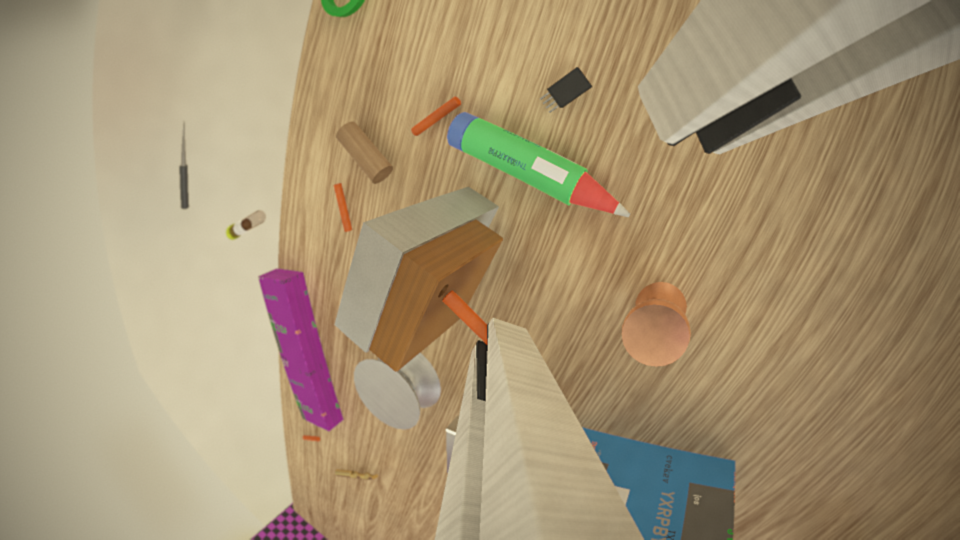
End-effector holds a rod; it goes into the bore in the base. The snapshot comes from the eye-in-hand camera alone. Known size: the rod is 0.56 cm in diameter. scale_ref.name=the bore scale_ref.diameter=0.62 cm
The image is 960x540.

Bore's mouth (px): [443, 290]
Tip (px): [446, 294]
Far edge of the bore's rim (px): [444, 292]
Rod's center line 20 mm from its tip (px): [484, 332]
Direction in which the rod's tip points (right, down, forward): [-0.71, -0.70, 0.03]
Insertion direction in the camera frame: [-0.79, -0.57, 0.22]
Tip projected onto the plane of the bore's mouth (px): [442, 291]
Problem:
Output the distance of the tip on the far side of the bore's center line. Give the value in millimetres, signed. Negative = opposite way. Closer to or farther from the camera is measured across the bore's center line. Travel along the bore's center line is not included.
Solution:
1
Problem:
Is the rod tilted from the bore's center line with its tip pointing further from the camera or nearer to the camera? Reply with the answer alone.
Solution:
Nearer
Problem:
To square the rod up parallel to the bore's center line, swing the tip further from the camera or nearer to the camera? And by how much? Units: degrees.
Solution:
Further, 12°
